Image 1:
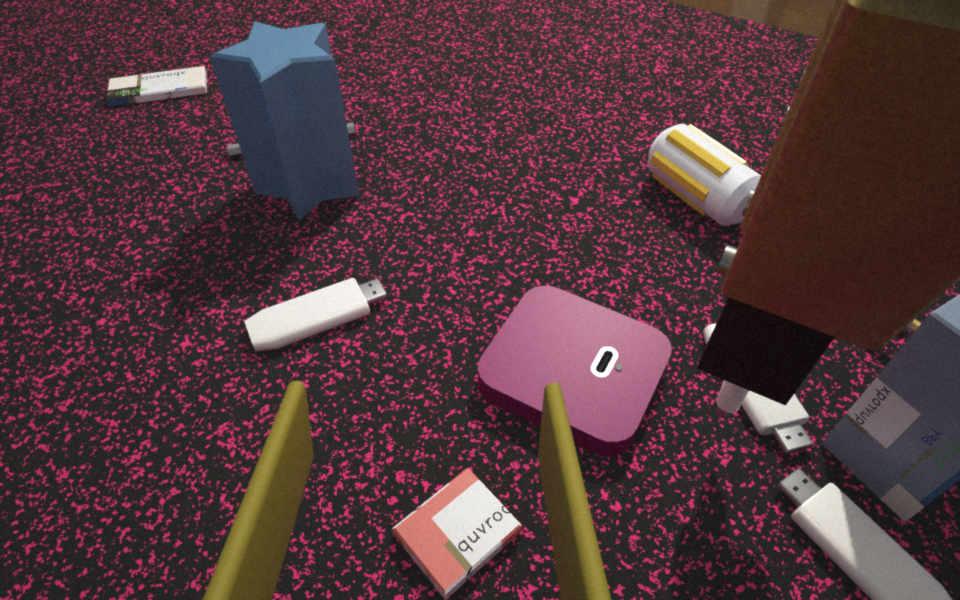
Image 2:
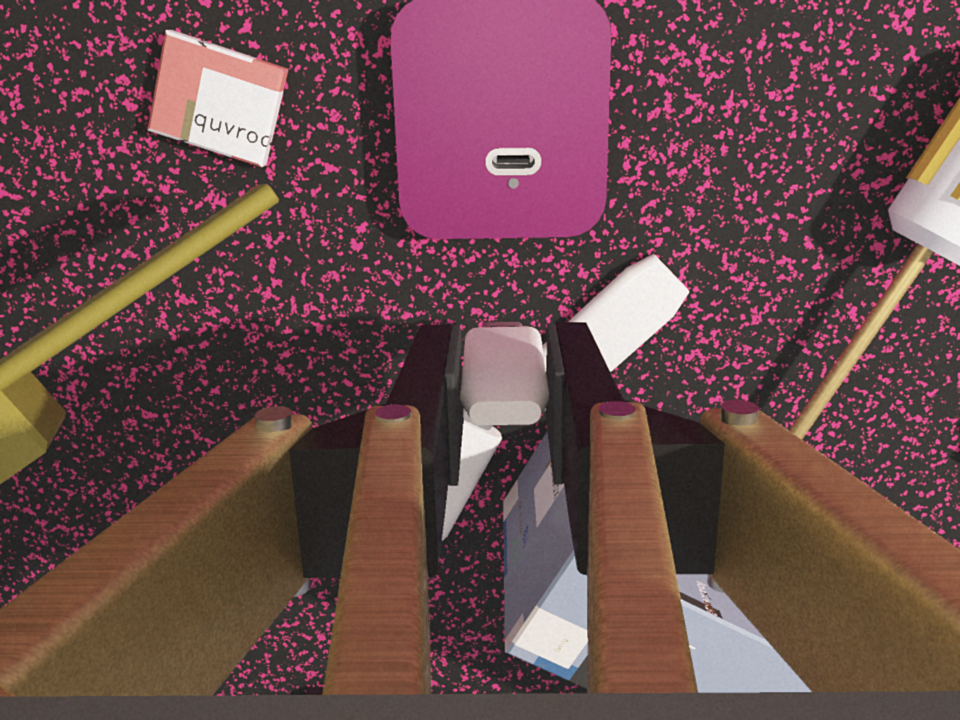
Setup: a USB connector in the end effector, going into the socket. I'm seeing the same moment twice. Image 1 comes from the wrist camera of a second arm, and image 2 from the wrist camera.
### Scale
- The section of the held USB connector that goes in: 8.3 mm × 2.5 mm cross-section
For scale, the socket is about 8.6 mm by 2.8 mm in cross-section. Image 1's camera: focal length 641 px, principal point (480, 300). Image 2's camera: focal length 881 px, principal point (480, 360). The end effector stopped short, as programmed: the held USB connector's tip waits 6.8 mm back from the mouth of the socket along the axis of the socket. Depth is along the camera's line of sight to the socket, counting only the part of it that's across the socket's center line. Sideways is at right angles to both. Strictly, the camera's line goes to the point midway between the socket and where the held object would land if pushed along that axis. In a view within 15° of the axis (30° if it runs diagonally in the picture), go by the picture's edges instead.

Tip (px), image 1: (724, 405)
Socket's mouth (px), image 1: (604, 361)
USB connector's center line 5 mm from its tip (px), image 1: (730, 394)
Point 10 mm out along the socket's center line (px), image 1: (610, 339)
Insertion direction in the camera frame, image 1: [0.00, 0.66, 0.76]
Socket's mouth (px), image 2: (513, 161)
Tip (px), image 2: (502, 327)
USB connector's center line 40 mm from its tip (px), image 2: (505, 407)
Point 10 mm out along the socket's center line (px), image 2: (514, 169)
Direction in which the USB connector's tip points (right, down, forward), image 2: [0.01, -0.36, 0.93]
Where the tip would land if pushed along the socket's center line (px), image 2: (502, 317)
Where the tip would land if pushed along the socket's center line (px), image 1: (716, 419)

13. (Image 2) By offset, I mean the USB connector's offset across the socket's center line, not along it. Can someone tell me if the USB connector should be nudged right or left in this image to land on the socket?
It should be nudged right.

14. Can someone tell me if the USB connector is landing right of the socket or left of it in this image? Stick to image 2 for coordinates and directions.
It's landing left of it.

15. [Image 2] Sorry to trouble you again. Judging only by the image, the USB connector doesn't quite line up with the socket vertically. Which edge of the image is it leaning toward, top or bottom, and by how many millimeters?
Bottom, 32.5 mm

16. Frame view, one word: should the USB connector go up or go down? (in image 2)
up

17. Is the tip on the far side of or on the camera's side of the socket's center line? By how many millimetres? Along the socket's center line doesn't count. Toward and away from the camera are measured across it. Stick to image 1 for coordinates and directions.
Camera's side, 4.0 mm
